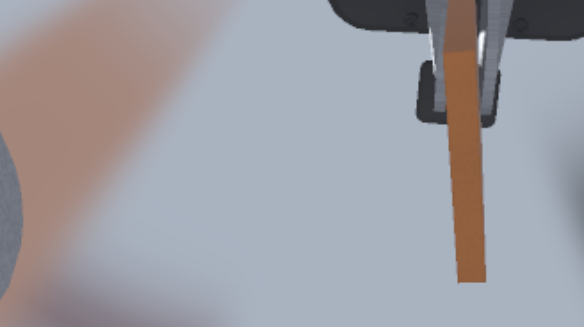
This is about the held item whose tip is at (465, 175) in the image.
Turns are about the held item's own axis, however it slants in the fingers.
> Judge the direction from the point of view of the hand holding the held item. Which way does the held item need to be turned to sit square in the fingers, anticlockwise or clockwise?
Anticlockwise

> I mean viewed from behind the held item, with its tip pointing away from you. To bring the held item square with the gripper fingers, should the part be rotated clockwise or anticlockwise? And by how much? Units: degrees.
8° anticlockwise

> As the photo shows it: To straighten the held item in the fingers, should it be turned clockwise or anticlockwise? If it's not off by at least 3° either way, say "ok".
Clockwise
